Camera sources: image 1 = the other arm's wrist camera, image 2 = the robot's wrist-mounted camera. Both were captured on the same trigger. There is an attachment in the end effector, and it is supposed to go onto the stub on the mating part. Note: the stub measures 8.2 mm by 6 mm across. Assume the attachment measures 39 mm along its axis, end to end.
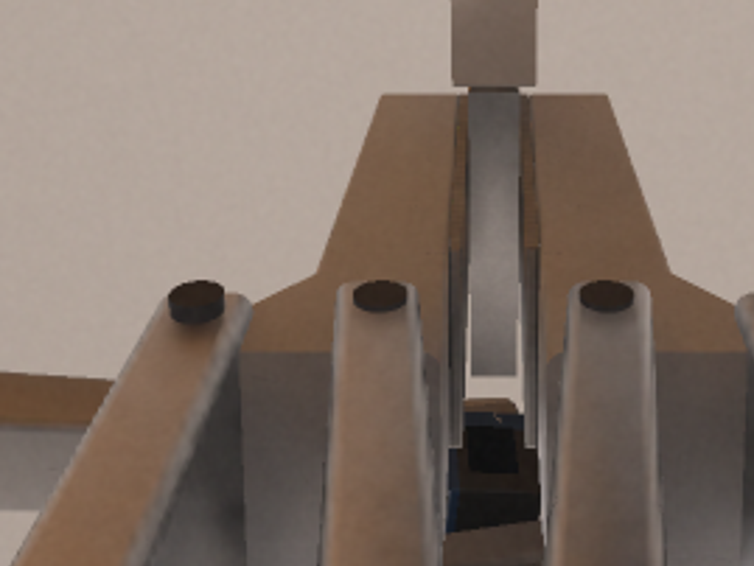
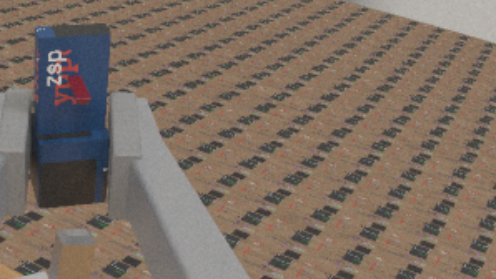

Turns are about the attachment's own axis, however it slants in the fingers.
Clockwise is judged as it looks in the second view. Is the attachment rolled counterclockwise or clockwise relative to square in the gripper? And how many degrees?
counterclockwise, 13 deg
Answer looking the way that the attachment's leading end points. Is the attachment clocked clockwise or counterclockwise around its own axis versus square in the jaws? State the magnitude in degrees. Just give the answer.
counterclockwise, 13 deg
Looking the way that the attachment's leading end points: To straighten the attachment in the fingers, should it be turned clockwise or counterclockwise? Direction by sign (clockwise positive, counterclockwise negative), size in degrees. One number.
13
